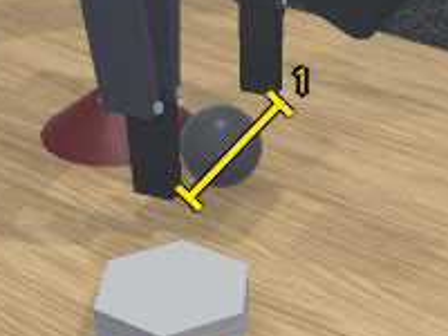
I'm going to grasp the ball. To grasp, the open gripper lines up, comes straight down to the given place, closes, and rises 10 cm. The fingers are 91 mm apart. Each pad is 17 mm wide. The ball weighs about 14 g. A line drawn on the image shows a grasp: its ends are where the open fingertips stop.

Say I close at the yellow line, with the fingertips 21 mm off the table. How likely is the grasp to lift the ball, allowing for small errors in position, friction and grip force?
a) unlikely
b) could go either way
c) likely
c
